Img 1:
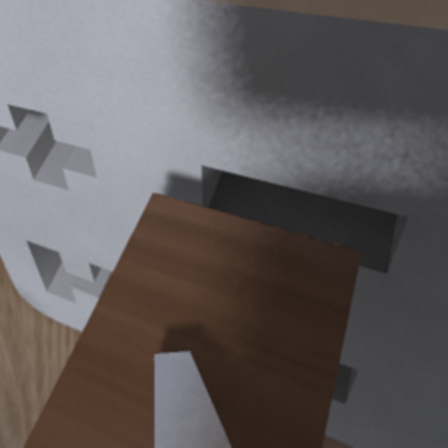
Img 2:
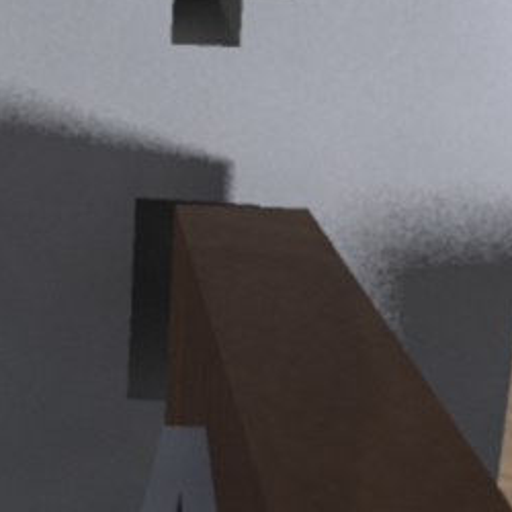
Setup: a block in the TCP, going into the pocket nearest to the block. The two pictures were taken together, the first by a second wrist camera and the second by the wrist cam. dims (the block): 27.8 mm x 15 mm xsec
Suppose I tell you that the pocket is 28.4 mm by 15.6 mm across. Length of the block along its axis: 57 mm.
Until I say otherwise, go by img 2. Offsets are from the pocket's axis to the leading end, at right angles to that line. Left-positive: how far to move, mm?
5 mm

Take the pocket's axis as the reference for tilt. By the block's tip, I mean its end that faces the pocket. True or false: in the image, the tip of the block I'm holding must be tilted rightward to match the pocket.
True

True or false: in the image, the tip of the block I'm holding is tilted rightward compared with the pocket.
False

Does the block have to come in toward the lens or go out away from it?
out

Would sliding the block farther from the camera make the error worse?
No
